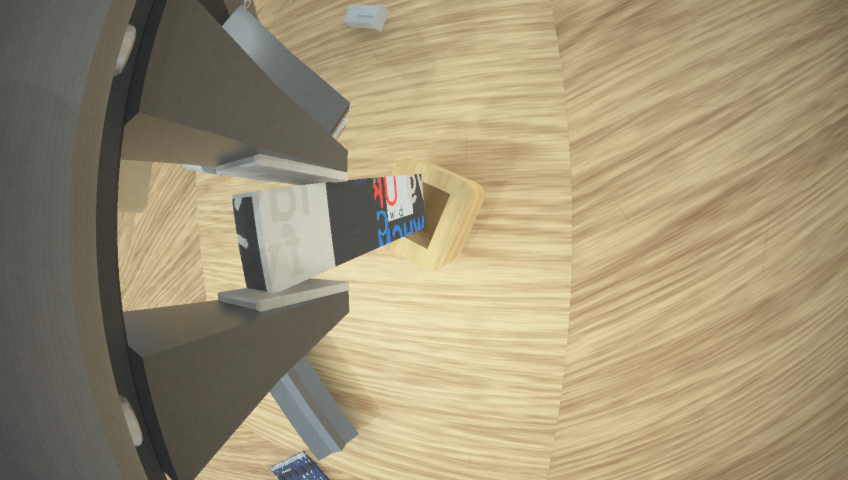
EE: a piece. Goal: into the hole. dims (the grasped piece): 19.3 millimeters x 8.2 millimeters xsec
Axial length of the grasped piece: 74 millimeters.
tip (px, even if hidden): (414, 200)
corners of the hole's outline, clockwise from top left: (422, 181), (450, 194), (427, 249), (401, 235)
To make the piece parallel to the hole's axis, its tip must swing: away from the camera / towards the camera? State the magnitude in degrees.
away, 1.4 degrees
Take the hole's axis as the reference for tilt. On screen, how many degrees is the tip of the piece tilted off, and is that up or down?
5.1°, up
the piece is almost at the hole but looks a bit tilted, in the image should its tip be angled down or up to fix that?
its tip should be angled down.
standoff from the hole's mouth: 8.7 mm
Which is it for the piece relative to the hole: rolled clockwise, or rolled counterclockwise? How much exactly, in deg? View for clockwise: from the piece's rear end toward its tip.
counterclockwise, 26.2 degrees
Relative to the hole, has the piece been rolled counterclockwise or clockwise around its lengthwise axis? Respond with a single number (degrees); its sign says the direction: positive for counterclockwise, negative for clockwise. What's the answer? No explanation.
26.2
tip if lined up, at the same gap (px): (415, 216)
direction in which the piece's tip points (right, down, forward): [0.40, -0.20, 0.90]
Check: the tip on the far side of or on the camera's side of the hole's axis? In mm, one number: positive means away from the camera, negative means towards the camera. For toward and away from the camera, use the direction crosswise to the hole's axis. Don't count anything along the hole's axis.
0.2
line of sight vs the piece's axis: 25.7 degrees
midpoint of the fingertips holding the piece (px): (326, 231)
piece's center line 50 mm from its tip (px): (326, 223)
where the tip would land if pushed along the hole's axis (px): (423, 200)
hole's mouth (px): (425, 215)
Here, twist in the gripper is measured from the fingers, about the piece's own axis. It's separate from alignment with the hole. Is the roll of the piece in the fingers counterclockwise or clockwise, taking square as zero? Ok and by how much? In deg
0.0 degrees
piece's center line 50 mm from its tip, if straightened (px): (327, 204)
